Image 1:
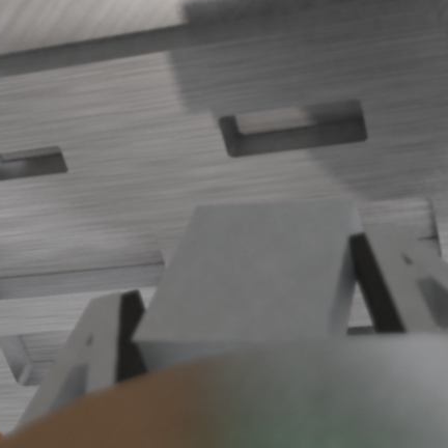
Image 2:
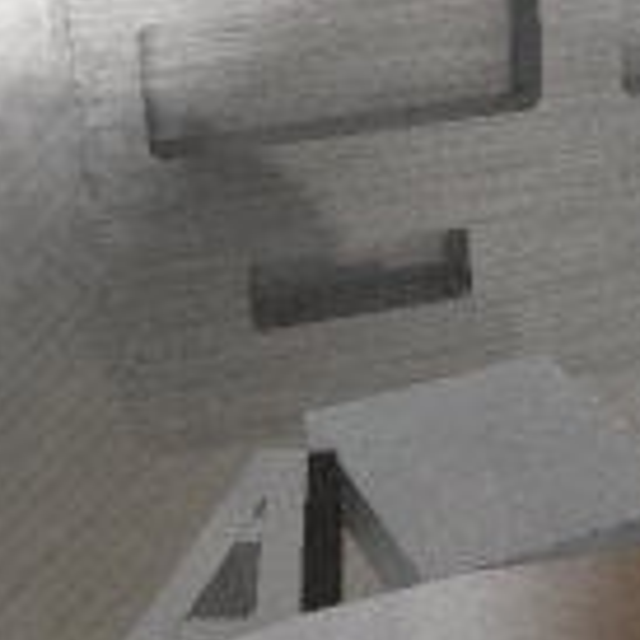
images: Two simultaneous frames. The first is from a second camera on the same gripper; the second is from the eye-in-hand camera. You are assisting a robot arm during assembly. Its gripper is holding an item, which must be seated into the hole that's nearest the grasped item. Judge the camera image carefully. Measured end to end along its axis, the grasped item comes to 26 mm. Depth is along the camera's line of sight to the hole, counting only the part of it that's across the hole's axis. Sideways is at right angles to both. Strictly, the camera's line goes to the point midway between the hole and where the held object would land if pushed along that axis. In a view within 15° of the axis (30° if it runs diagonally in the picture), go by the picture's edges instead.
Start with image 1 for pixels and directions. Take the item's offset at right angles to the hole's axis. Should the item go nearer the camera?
No

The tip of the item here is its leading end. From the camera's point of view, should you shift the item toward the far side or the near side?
The far side

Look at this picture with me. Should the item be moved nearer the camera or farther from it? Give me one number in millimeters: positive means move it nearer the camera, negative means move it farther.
-1.3 mm

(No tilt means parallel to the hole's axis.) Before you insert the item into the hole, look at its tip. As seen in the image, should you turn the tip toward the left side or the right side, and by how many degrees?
The left side, 6 degrees

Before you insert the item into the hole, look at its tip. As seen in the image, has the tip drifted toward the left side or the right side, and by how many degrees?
The right side, 6 degrees

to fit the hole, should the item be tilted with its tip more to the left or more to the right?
left

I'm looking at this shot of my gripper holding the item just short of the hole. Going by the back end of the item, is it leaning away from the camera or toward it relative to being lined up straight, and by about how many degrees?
Away from the camera, 2°
